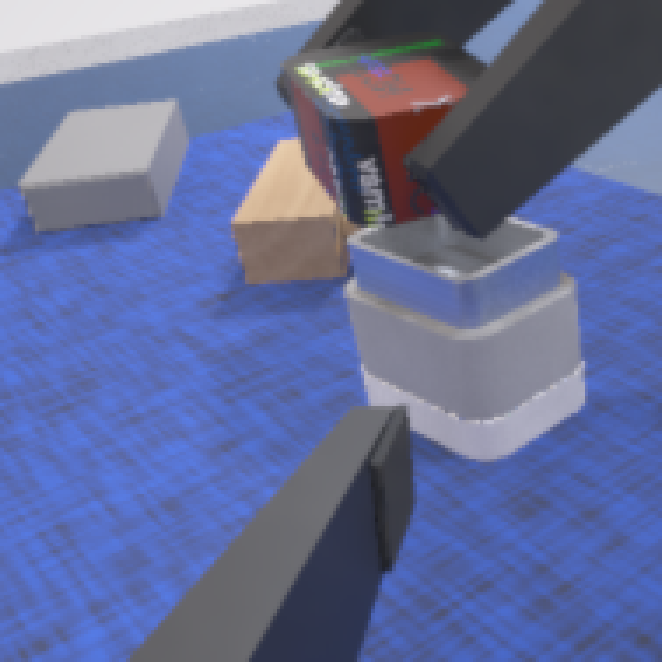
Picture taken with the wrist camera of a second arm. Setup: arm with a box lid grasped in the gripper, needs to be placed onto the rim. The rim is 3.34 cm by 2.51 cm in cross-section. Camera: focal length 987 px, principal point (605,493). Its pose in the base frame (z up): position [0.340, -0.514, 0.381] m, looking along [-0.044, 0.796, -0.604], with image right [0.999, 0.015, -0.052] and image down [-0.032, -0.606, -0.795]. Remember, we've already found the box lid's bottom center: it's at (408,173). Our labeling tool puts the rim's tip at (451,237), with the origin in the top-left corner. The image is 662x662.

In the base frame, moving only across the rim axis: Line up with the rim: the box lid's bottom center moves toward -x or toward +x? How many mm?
+x, 5.8 mm
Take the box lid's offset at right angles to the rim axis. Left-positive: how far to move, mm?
-5.7 mm
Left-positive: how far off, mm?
5.7 mm
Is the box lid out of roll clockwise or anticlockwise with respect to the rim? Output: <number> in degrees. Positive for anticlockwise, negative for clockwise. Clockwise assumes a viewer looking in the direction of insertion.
-21.8
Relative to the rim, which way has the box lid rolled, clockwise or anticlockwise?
clockwise
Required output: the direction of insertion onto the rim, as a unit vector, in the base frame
[0.00, 0.00, -1.00]
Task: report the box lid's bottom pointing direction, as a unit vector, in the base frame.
[-0.01, 0.06, -1.00]
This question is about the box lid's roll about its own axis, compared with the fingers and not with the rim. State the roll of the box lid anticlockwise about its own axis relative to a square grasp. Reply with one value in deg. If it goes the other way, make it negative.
-10.6
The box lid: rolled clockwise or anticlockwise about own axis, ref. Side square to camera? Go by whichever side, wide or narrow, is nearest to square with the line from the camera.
anticlockwise
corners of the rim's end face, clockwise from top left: (338,239), (441,196), (566,234), (463,285)
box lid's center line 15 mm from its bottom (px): (392,84)
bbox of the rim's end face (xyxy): [338, 196, 566, 285]
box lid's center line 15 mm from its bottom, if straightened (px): (392,83)
